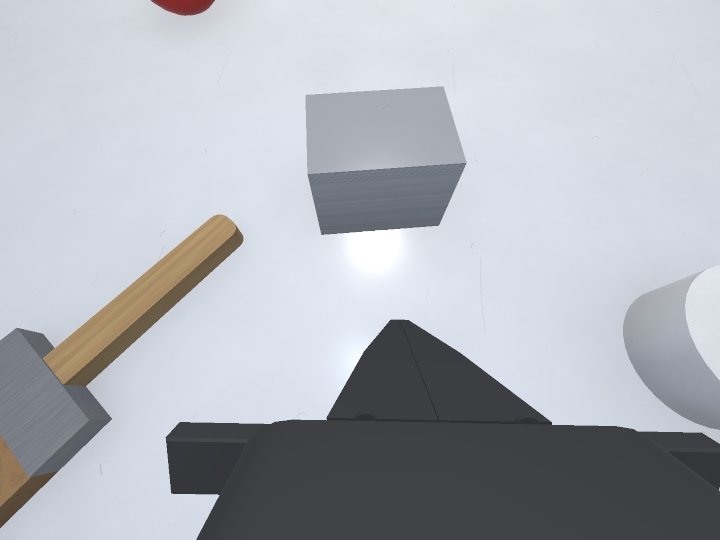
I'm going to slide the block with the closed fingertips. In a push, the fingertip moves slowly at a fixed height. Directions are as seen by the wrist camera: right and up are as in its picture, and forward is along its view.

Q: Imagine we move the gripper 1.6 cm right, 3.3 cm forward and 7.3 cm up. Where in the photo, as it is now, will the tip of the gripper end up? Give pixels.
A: (419, 197)

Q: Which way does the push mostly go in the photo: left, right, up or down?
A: up

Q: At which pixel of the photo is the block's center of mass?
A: (378, 166)

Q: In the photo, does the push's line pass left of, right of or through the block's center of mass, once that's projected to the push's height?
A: Right of it

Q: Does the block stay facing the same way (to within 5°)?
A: No

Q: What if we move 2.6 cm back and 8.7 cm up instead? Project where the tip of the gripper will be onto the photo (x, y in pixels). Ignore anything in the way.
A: (406, 130)

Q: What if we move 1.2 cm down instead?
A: (398, 358)

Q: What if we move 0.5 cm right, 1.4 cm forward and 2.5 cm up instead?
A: (405, 280)

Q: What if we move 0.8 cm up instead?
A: (398, 315)
